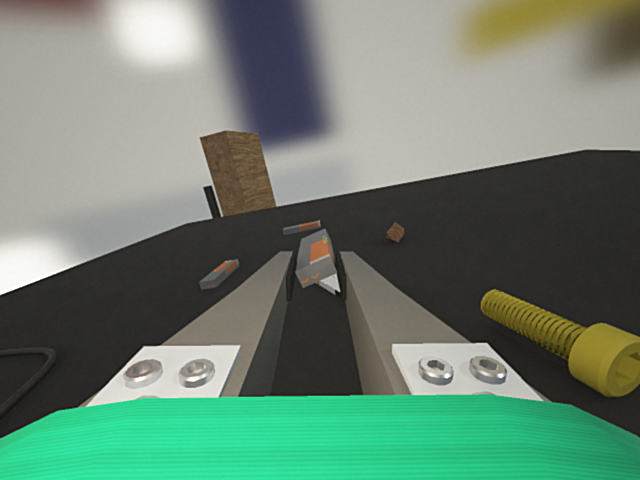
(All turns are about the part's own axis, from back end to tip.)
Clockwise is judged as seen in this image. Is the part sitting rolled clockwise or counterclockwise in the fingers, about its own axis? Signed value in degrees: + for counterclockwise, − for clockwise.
+25
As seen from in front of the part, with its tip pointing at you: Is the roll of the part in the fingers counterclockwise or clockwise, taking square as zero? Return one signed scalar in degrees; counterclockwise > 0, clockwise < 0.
-25
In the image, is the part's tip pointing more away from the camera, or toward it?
Away
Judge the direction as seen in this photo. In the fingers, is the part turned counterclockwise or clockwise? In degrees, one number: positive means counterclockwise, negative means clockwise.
+25
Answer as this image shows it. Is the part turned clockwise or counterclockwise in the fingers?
Counterclockwise
